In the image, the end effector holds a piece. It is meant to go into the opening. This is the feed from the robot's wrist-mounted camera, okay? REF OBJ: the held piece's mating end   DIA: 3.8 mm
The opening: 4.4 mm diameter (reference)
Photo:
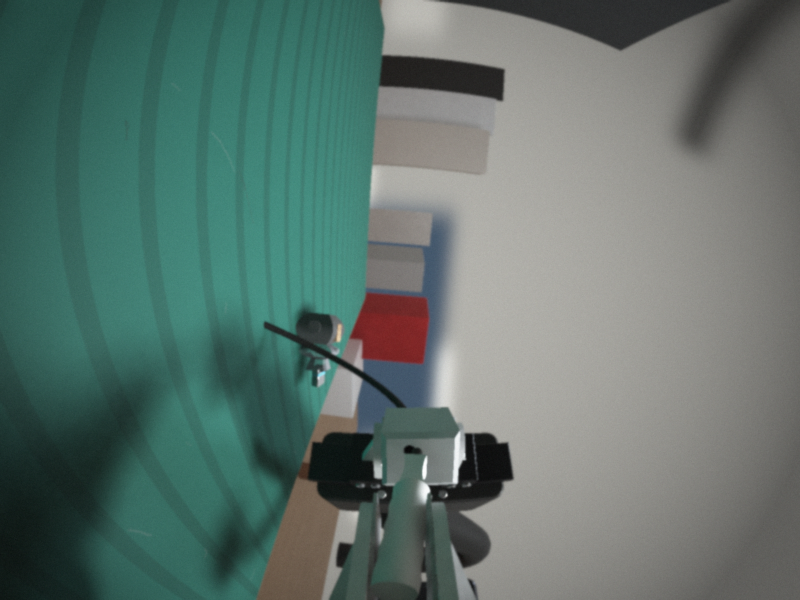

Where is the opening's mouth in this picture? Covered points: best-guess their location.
(409, 450)
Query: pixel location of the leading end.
(417, 450)
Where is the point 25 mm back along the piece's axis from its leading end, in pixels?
(410, 495)
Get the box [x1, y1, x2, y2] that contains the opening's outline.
[403, 445, 415, 455]
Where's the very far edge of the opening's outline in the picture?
(409, 455)
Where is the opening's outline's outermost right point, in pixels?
(415, 450)
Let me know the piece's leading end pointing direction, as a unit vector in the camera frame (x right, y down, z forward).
[0.13, -0.11, 0.99]
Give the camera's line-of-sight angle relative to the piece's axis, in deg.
33.9
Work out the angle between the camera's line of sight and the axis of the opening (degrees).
24.0
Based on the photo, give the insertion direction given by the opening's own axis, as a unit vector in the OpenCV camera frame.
[0.01, 0.06, 1.00]
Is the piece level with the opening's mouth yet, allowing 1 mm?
yes
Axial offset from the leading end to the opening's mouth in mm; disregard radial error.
0.9 mm
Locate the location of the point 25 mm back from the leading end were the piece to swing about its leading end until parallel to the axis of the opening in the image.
(420, 484)
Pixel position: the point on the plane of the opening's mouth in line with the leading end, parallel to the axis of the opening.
(417, 449)
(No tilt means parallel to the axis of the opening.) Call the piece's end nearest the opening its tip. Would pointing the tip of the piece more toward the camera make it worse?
Yes
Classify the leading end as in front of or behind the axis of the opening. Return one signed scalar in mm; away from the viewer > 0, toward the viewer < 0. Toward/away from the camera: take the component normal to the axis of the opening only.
-0.3
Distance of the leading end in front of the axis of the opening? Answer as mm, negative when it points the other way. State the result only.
0.3
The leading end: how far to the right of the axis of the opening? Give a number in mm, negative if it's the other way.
2.9
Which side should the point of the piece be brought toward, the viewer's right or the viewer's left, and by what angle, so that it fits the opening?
The viewer's left, 7.1°
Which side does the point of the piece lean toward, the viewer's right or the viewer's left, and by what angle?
The viewer's right, 7.1°
